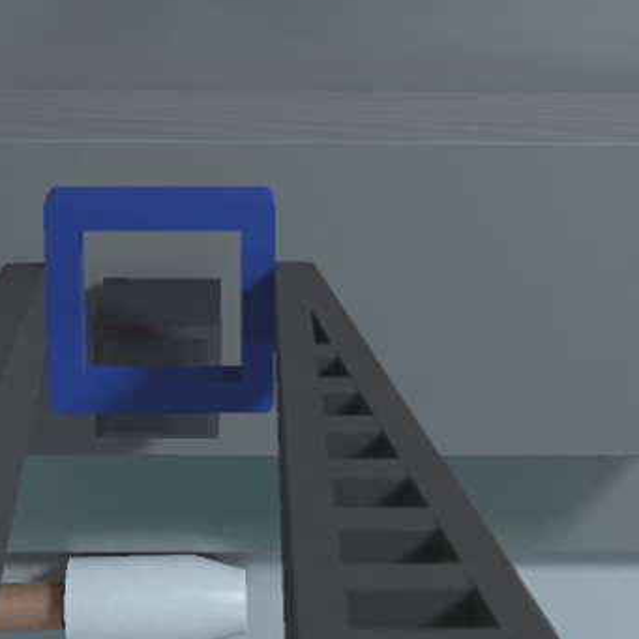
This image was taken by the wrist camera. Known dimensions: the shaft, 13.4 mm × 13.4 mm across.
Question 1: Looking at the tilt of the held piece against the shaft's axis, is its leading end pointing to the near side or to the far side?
Far side
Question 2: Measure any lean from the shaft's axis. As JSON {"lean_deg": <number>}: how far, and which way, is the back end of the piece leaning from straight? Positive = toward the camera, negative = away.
{"lean_deg": 4}
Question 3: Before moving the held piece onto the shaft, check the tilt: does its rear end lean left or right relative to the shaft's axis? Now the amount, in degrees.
0°
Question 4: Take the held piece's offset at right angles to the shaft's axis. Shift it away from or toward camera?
Away
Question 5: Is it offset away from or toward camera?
Toward
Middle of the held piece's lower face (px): (162, 293)
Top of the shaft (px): (155, 386)
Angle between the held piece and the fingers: 4°
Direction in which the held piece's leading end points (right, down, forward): [-0.05, -0.27, 0.96]
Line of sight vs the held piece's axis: 19°
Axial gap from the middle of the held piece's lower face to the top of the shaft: 0.0084 m
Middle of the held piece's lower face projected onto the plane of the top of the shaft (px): (167, 262)
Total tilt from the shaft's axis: 4°
